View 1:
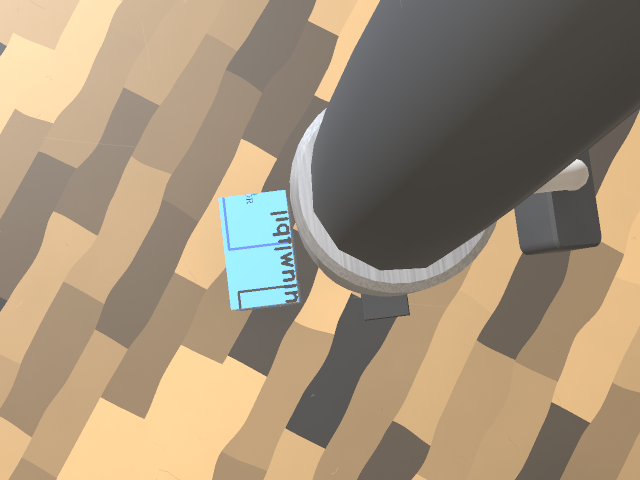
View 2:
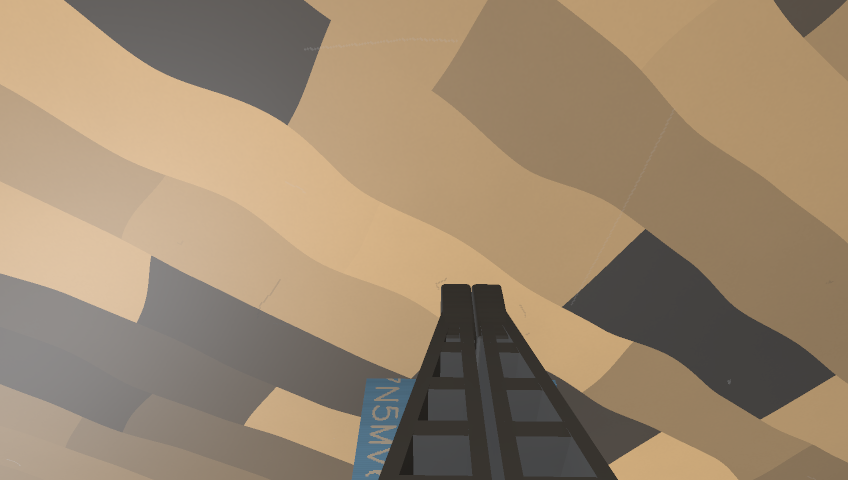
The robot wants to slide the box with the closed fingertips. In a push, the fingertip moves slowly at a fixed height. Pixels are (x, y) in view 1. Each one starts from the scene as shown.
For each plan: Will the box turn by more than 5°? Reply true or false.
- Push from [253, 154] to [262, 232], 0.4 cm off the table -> false
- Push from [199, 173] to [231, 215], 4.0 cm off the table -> false
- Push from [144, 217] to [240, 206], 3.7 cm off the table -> true
